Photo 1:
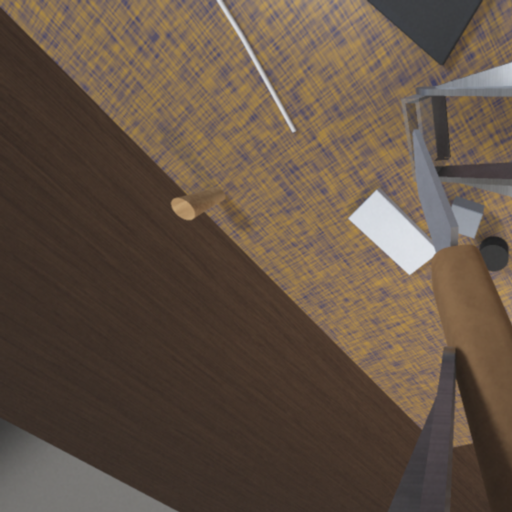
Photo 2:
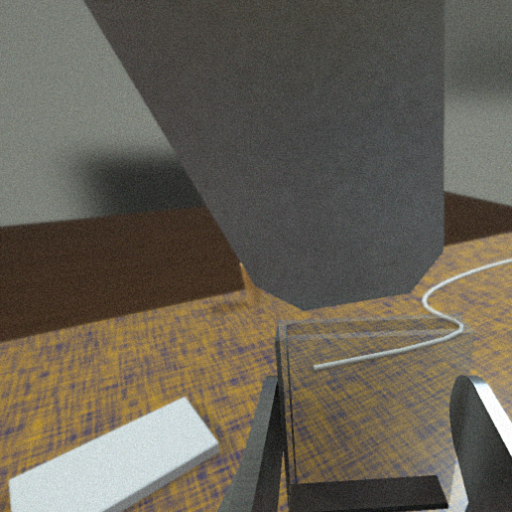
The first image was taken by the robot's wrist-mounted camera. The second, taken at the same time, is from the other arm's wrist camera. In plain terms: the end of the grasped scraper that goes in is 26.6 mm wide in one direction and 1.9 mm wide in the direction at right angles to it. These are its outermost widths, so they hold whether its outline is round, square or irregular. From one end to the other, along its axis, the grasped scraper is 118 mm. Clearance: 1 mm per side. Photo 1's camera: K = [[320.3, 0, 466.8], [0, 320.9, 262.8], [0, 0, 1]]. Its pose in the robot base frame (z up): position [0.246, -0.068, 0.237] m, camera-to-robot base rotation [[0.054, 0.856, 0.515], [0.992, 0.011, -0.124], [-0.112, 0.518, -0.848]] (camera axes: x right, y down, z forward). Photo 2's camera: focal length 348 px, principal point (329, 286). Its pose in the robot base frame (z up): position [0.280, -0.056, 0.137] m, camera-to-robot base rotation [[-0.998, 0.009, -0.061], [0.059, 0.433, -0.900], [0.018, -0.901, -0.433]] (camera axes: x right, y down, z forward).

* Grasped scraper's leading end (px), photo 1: (415, 154)
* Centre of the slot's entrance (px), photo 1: (415, 143)
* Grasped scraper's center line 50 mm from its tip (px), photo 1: (443, 237)
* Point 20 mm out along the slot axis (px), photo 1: (397, 156)
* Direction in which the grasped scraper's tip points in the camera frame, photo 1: [-0.27, -0.70, 0.66]
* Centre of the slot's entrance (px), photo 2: (372, 326)
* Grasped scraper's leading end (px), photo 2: (355, 300)
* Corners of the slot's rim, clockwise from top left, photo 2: (286, 324), (452, 317), (462, 328), (285, 335)
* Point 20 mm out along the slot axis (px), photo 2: (376, 202)
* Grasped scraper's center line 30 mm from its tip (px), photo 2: (297, 102)
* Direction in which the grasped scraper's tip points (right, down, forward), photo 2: [0.24, 0.65, 0.73]
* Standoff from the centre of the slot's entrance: 5.3 mm
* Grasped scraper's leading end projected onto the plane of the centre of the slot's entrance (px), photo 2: (354, 330)
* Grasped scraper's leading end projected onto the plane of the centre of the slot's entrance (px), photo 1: (419, 151)

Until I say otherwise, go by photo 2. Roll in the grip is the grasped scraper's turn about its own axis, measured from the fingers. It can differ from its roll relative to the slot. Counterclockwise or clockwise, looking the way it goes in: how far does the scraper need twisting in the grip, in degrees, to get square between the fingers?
counterclockwise, 2 degrees

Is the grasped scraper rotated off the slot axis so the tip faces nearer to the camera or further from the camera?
Further

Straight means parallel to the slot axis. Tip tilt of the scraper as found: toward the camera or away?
As found, the tip is tilted 28° away from the camera.

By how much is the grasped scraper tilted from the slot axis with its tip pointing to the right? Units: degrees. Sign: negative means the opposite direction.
10

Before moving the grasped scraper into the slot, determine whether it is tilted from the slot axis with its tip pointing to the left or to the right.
Right

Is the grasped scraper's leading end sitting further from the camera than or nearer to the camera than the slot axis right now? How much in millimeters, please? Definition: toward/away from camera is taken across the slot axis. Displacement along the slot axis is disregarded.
Nearer, 1.6 mm

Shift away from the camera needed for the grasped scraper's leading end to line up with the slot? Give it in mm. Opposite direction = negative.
1.6

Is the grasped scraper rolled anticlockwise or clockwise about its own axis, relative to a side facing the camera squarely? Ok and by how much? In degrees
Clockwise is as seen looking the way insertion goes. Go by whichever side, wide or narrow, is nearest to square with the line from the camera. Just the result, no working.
Clockwise, 9°

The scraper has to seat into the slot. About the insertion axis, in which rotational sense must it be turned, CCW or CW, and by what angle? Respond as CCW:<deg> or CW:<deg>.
CCW:6

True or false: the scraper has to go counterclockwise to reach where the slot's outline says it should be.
True.

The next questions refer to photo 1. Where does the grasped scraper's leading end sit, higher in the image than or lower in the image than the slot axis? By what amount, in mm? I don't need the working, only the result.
Lower, 3.1 mm

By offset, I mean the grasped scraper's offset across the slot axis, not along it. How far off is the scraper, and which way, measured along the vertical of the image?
3.1 mm toward the bottom
